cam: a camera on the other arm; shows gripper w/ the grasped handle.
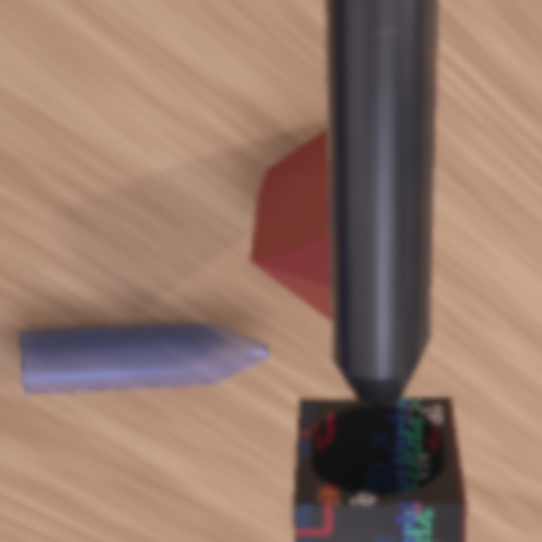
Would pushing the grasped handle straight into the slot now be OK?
Not yet. Twist the grasped handle 17° anticlockwise, as seen from its rear end. Then slide it straight in.
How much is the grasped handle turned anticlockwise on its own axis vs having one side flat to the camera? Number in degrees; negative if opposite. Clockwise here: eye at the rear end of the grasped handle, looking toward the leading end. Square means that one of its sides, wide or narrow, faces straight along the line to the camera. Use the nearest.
-16
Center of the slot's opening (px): [377, 447]
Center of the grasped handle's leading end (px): [382, 385]
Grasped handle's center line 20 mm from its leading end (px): [382, 183]
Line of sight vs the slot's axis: 59°
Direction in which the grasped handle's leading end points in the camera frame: [-0.01, 0.84, 0.54]
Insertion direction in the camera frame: [-0.01, 0.84, 0.54]
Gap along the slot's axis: 6.3 mm
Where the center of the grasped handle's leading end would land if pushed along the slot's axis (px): [382, 441]
